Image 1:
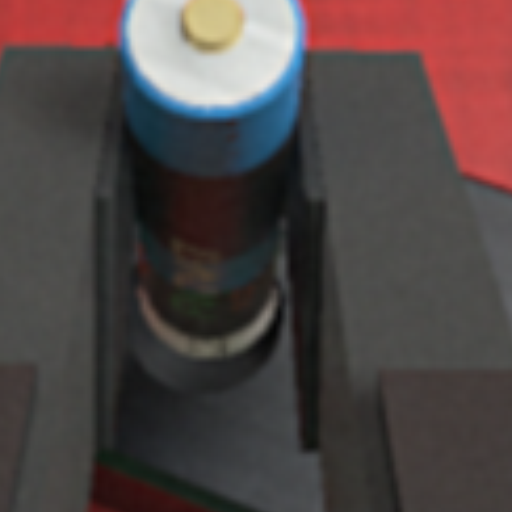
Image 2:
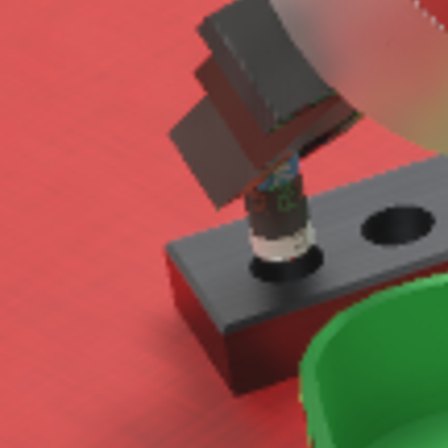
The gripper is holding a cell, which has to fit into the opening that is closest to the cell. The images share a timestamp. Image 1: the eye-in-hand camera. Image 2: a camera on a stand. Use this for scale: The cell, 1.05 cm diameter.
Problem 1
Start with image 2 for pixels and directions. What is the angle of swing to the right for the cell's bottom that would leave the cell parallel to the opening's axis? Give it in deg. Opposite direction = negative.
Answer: -1
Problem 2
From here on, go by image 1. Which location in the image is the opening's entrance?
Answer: (203, 307)
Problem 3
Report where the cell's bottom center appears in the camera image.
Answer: (208, 289)
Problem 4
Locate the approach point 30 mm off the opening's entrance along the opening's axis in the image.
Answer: (220, 147)
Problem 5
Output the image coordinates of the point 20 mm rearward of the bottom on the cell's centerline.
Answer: (209, 190)
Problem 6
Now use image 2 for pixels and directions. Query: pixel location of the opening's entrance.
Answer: (286, 262)
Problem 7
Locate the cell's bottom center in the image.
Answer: (283, 244)
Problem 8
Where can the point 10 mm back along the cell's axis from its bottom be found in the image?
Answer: (274, 195)
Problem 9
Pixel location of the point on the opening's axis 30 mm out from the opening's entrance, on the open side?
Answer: (259, 111)
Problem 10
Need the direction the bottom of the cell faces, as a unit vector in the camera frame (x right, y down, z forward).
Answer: [0.13, 0.85, 0.51]
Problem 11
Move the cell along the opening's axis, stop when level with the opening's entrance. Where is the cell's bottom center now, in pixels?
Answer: (286, 260)
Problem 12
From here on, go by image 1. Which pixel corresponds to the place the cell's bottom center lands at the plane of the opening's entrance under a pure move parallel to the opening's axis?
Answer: (206, 304)
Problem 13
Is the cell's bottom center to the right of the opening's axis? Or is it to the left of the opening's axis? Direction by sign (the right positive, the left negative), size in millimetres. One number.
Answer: +0.2
